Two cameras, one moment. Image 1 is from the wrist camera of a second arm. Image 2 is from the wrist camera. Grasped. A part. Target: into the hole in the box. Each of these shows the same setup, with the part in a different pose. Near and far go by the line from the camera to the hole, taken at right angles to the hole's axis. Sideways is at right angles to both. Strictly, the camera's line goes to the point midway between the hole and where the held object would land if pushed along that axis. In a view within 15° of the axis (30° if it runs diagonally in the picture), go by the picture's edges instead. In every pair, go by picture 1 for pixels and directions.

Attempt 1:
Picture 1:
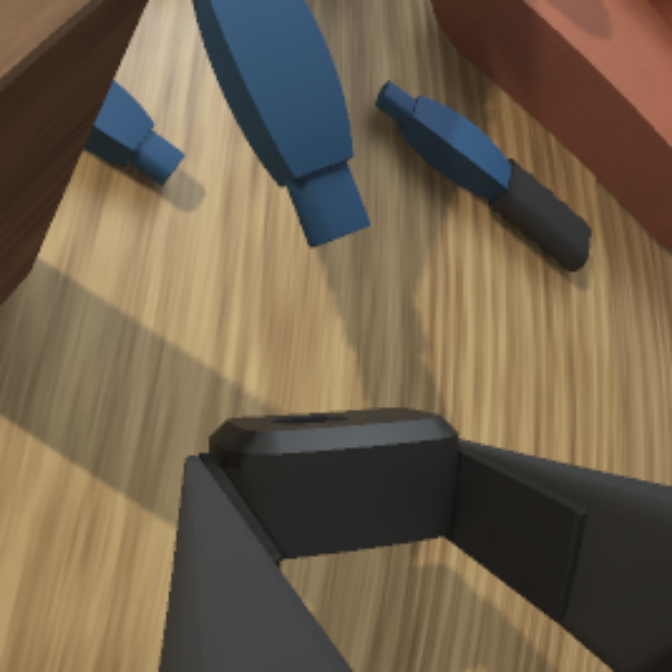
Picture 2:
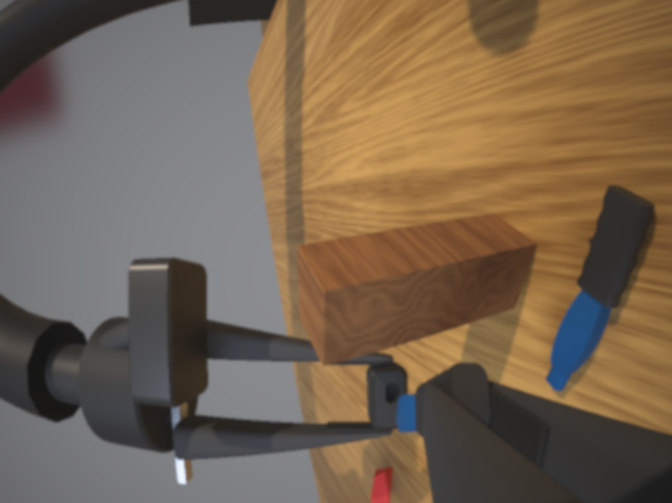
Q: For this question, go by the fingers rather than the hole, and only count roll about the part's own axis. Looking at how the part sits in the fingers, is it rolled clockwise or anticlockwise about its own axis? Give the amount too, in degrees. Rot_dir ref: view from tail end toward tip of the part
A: 0 degrees
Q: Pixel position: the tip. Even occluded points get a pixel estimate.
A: x=340, y=237

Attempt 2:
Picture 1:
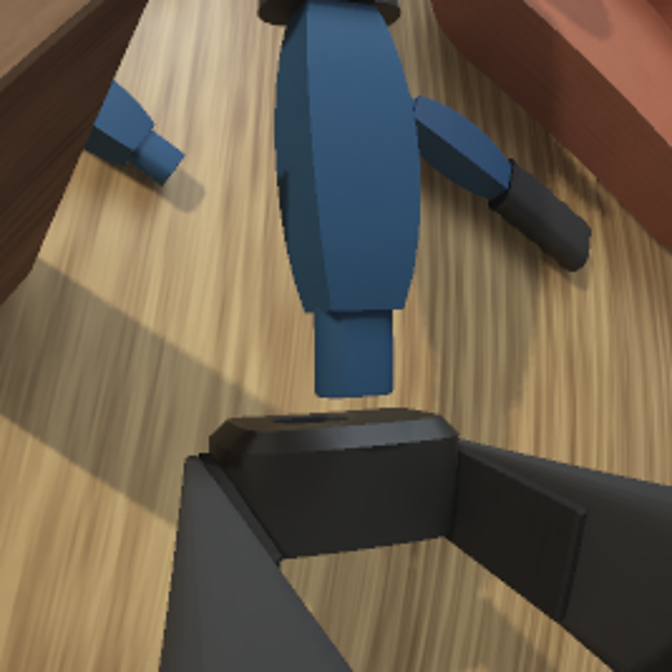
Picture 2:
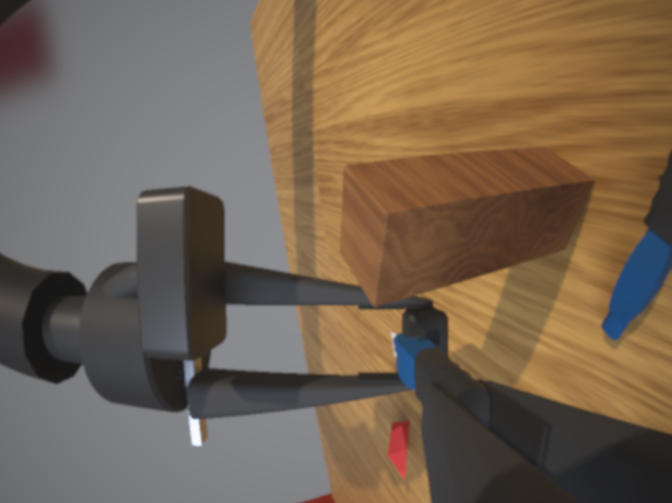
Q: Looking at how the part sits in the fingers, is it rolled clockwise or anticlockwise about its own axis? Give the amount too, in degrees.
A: anticlockwise, 6 degrees
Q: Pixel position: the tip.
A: x=354, y=394

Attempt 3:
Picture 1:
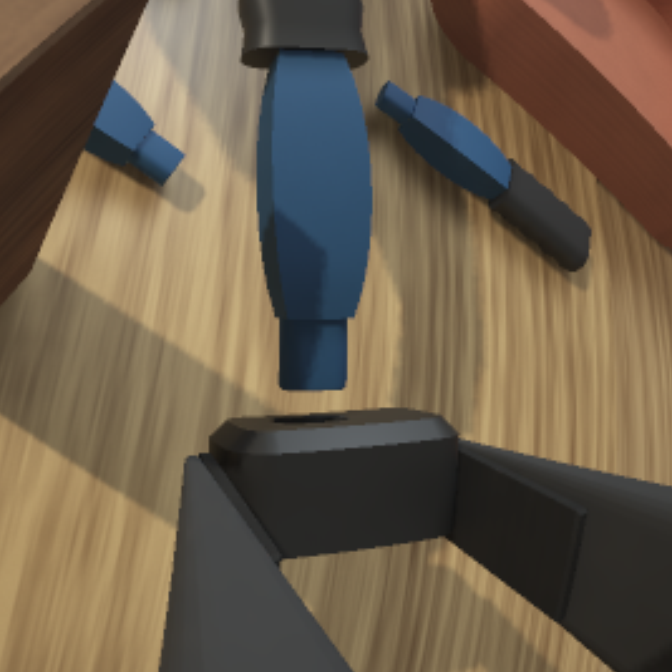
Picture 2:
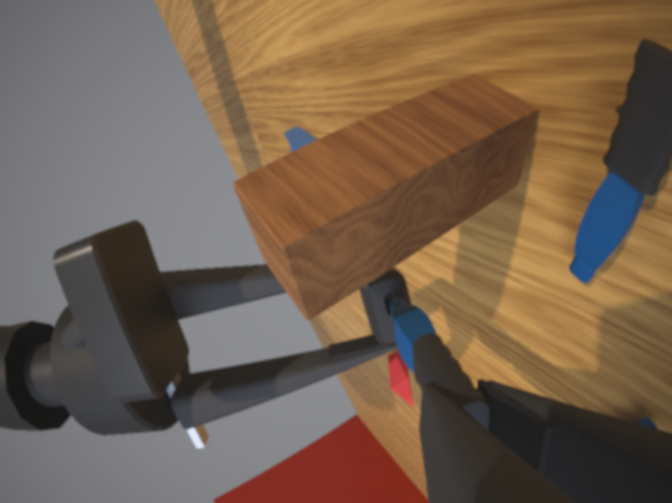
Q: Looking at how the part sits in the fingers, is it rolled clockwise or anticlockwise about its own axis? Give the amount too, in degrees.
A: anticlockwise, 12 degrees
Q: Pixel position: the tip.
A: x=312, y=388

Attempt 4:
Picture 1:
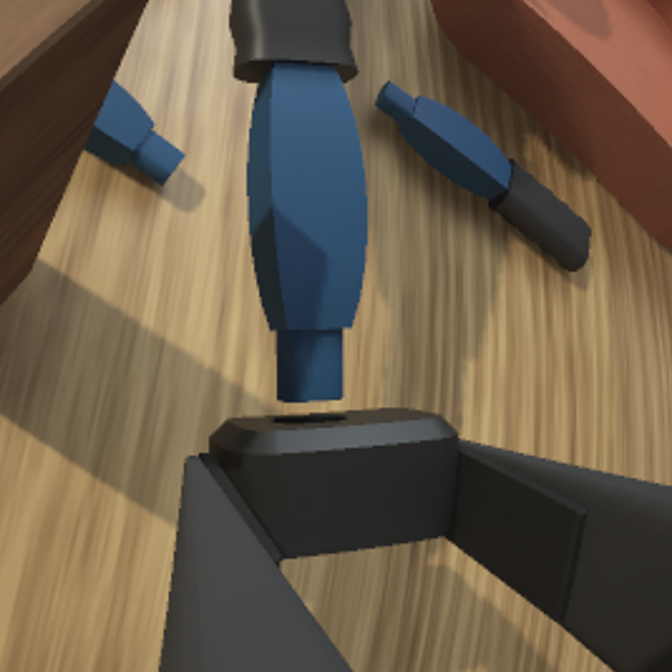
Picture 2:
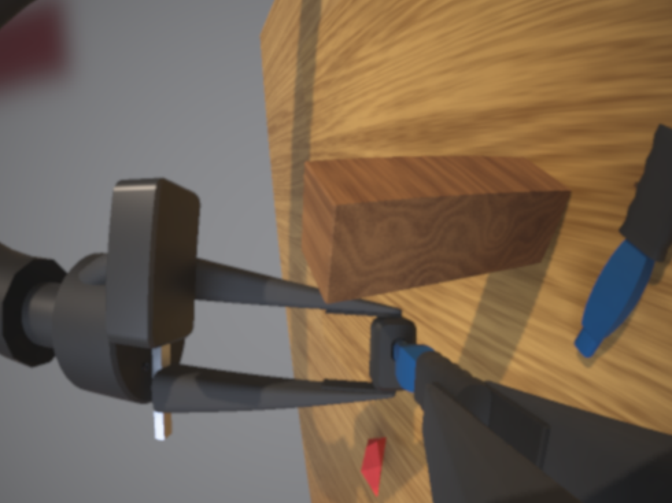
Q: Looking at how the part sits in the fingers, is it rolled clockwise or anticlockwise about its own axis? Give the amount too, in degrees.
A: 0 degrees
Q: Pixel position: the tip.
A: x=310, y=399
